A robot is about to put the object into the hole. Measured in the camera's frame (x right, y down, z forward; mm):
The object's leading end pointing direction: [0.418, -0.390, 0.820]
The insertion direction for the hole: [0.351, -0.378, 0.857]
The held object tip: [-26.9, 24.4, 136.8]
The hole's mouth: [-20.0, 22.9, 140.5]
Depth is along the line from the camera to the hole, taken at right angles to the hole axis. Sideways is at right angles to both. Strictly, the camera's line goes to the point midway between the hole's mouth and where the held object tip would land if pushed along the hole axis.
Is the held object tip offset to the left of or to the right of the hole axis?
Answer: left
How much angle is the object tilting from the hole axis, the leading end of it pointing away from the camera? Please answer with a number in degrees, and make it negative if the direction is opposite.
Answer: -4
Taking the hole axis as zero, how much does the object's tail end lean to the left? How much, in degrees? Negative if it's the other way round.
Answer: +2
